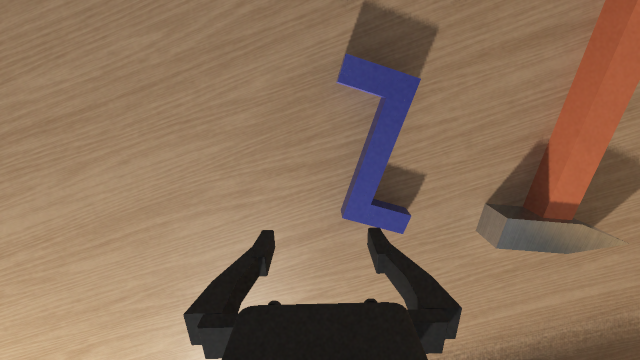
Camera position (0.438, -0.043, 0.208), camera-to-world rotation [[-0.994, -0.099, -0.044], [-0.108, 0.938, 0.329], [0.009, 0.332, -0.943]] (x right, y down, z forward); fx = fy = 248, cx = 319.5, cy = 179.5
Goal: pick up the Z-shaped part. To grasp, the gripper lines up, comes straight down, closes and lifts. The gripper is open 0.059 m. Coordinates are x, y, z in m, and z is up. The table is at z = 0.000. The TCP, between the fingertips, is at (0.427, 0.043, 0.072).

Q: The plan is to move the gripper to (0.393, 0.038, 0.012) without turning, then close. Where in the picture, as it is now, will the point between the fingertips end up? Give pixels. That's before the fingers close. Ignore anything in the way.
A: (360, 198)

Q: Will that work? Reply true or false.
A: true

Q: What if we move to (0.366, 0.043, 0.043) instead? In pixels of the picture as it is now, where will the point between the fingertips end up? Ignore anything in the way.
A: (400, 223)

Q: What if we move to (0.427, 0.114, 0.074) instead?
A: (310, 323)
